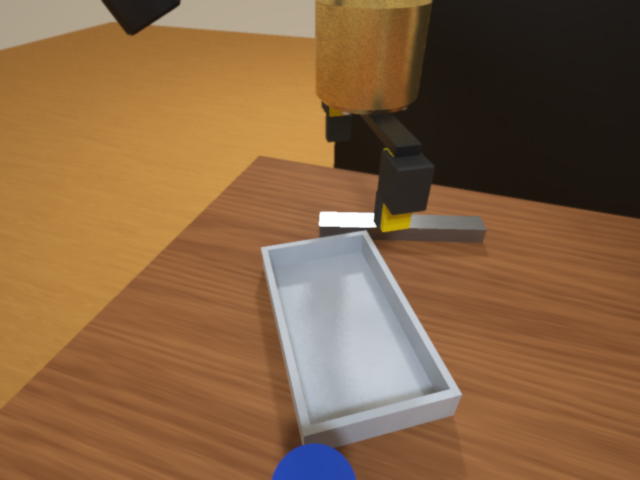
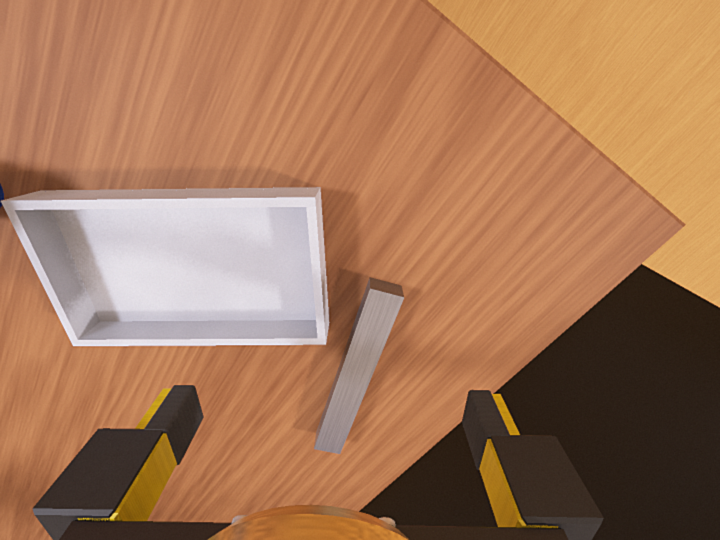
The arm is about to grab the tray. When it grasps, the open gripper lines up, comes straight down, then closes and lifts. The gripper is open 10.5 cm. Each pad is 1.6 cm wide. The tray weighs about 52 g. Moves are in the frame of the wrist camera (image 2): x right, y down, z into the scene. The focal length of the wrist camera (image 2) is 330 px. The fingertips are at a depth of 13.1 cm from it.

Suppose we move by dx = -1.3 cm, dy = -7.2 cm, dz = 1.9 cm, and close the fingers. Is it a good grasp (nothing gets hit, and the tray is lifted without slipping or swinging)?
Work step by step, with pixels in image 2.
Open fingertips: (192, 226) and (423, 230)
Their height above the table: 1.4 cm
Way in: clear.
The fingers overlap it by 0.6 cm from their tips.
Width at the pads: 0.3 cm
Once gripped, the pads press on it head-on.
Weight: about 52 g
Center of mass: (193, 267), 6.9 cm horizontally from the middle of where it's gripped
The pads can hold that.
Answer: Yes
